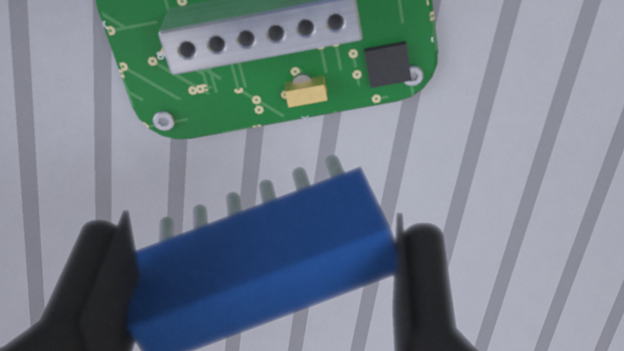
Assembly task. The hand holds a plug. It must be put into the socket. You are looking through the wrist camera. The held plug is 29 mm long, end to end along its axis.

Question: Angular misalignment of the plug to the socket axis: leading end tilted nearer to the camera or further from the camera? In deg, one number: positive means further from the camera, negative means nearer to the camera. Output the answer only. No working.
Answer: 7

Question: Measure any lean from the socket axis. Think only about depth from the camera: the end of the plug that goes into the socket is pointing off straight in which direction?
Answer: Away from the camera

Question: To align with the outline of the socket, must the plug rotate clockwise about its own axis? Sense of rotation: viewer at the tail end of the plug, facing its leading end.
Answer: Yes

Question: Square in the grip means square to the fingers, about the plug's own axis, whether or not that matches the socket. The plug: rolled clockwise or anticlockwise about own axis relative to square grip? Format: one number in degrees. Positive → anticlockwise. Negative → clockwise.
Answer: 18

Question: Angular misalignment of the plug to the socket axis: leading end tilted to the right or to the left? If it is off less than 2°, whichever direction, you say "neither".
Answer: Left

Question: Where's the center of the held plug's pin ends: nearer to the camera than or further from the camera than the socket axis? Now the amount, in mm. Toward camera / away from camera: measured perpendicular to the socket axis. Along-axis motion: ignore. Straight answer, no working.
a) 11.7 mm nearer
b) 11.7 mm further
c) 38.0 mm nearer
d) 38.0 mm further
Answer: b

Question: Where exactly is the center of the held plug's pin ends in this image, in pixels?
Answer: [249, 192]

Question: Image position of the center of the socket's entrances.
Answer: [261, 36]

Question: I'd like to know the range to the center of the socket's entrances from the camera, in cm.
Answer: 14.3 cm

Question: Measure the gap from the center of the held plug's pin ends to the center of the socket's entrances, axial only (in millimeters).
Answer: 30.7

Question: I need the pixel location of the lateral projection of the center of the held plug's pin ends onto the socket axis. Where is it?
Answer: [251, 118]

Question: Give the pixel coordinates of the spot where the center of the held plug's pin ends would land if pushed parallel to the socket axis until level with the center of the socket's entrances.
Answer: [258, 100]
